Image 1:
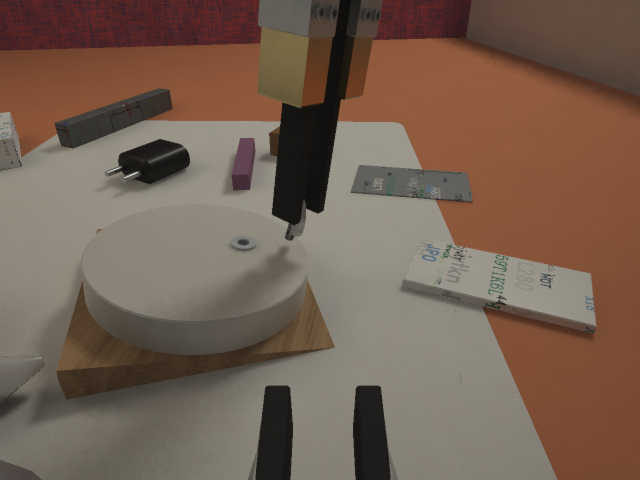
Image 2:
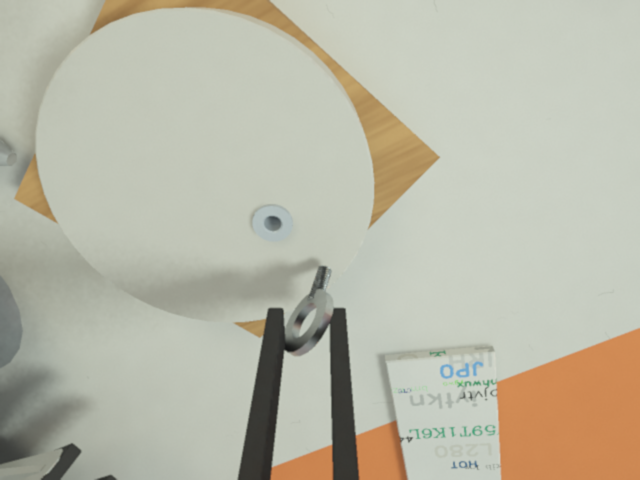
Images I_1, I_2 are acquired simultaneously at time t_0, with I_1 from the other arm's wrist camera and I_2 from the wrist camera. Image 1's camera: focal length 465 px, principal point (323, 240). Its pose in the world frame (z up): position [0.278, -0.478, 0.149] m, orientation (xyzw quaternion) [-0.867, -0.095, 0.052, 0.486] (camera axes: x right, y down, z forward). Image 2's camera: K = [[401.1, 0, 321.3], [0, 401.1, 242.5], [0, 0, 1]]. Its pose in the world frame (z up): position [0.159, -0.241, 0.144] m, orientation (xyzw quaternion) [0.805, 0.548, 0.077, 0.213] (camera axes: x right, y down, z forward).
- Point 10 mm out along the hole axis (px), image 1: (244, 224)
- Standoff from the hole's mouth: 3 mm

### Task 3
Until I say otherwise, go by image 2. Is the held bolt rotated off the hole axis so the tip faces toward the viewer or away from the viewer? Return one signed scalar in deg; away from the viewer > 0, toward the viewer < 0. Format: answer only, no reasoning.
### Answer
-23

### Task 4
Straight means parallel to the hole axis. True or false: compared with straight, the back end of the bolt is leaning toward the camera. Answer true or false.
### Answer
false
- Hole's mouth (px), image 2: (272, 224)
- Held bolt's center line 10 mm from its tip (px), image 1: (293, 226)
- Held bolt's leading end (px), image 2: (325, 269)
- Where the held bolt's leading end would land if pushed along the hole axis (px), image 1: (288, 242)
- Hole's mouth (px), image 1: (243, 241)
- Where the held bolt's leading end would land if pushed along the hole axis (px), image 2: (325, 263)

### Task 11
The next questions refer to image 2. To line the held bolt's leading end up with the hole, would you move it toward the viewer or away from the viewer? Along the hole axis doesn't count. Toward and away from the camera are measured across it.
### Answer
Toward

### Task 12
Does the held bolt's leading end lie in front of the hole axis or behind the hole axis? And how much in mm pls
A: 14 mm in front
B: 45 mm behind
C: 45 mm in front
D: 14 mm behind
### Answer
D
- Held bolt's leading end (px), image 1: (289, 237)

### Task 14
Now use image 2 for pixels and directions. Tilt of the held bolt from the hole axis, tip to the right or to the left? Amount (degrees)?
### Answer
Right, 13°

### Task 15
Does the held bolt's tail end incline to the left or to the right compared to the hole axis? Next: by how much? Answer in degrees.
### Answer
Left, 13°
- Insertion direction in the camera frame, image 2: [0.00, -0.51, 0.86]
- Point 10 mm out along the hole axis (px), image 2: (269, 239)

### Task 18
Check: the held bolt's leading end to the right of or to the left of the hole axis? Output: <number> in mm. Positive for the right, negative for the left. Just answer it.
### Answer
19

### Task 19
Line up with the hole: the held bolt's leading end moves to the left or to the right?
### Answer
Left
